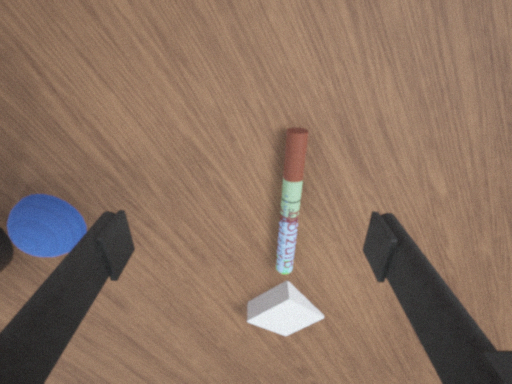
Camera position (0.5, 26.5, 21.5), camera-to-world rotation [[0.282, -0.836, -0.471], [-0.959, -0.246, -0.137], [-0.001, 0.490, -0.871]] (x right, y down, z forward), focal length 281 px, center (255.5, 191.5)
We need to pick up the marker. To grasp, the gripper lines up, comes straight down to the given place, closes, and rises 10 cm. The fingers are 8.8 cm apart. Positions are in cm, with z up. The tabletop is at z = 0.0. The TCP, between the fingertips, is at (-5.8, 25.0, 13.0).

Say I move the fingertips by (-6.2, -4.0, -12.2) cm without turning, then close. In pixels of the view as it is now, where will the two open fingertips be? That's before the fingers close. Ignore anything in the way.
(226, 210) and (326, 210)

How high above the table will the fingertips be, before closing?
0.8 cm

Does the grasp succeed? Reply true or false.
true

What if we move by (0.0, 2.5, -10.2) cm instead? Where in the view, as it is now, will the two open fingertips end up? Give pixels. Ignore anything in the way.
(152, 130) and (282, 130)

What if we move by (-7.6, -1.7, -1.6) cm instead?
(162, 324) and (320, 325)

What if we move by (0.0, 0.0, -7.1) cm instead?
(177, 157) and (325, 157)

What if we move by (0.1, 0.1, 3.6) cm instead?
(73, 310) and (410, 312)

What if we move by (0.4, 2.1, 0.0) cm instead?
(70, 207) and (317, 208)

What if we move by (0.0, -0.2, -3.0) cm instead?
(160, 192) and (349, 193)

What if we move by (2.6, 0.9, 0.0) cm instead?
(107, 160) and (378, 162)
